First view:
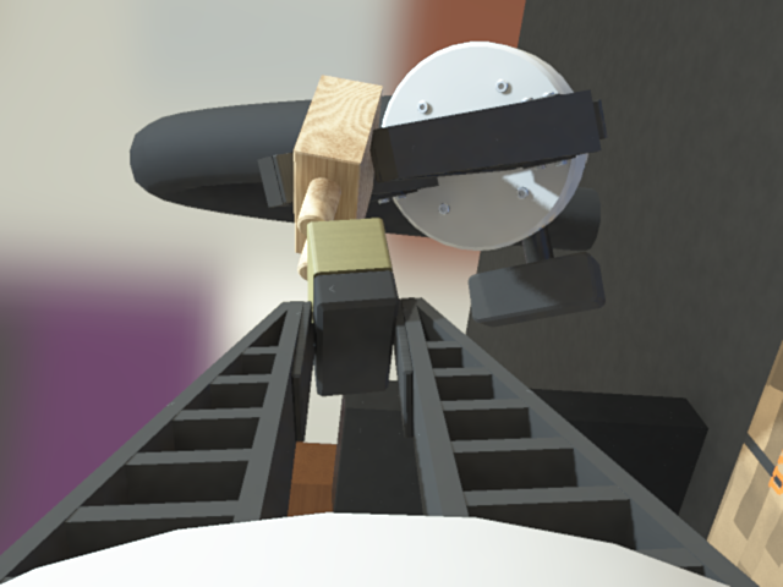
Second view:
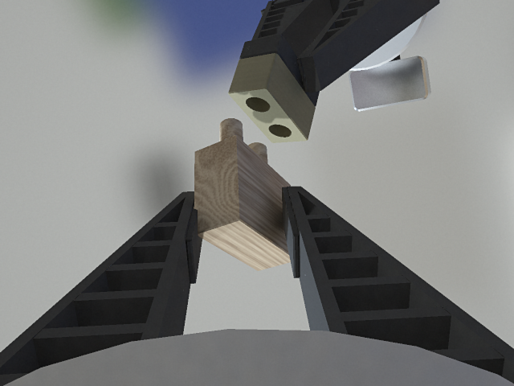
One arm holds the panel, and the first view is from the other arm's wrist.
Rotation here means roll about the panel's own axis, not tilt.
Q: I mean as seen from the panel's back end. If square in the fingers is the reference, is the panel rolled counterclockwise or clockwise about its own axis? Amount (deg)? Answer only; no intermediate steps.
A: counterclockwise, 30 deg

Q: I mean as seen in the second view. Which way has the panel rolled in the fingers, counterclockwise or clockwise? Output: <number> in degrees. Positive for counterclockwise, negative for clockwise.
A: 30

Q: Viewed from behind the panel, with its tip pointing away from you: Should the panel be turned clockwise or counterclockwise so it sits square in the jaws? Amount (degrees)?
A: clockwise, 30 deg

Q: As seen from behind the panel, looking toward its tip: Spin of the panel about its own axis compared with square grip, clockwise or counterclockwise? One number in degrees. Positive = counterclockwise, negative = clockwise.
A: 30
